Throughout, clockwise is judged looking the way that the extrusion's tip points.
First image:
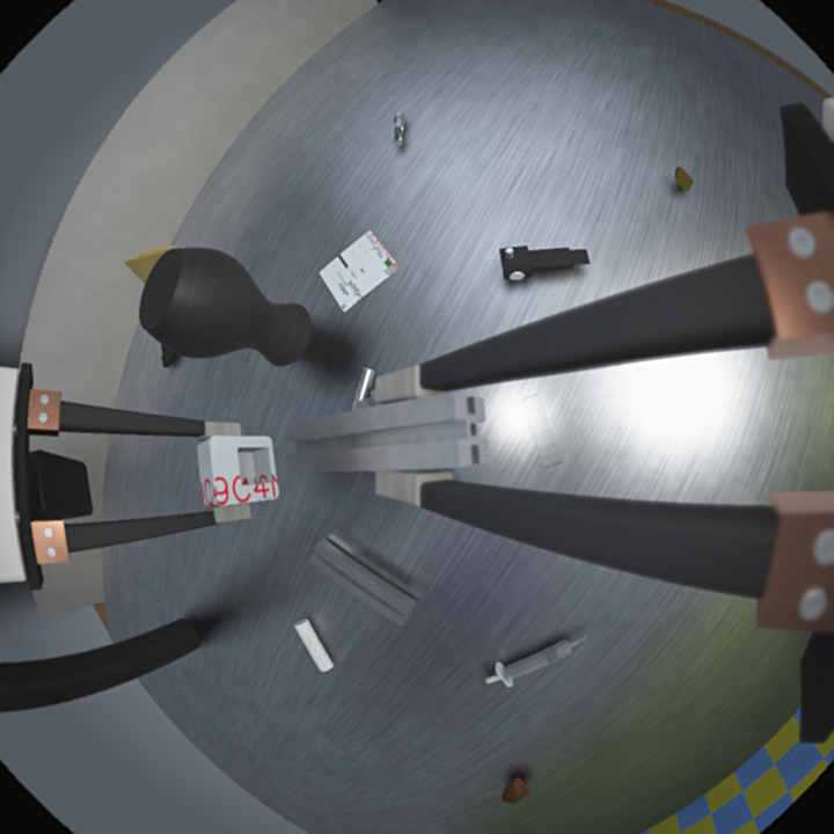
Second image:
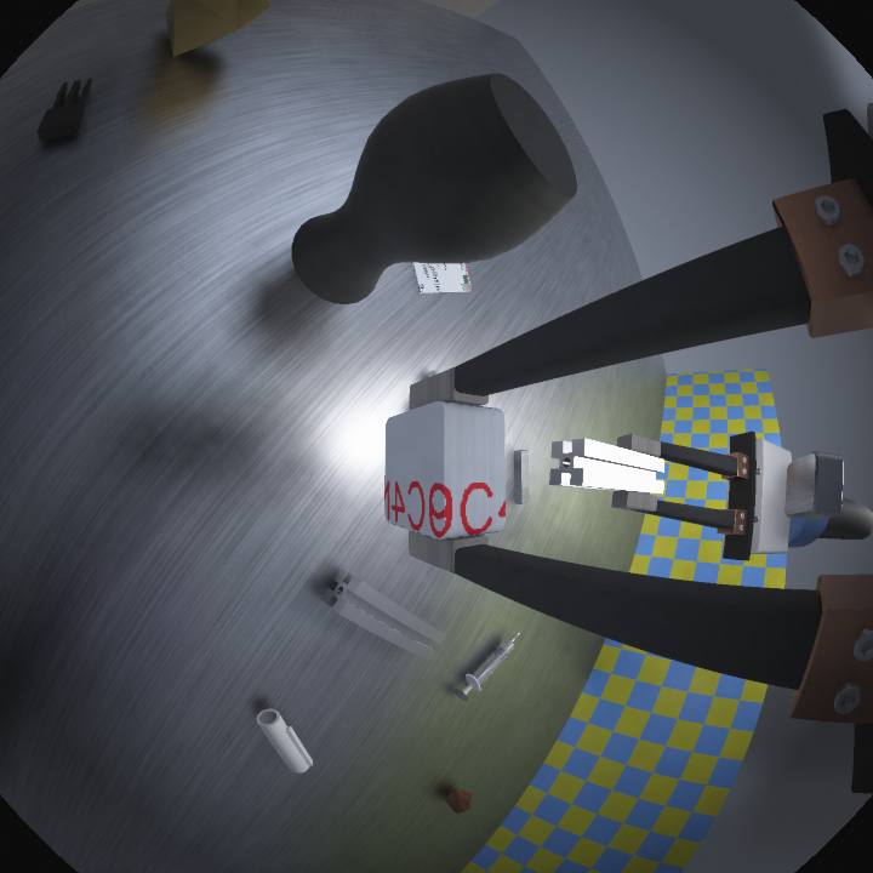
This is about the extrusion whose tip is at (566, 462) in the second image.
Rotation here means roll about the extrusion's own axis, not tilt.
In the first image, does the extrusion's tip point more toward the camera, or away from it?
away
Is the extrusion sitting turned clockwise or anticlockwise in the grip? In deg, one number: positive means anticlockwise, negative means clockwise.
0.2
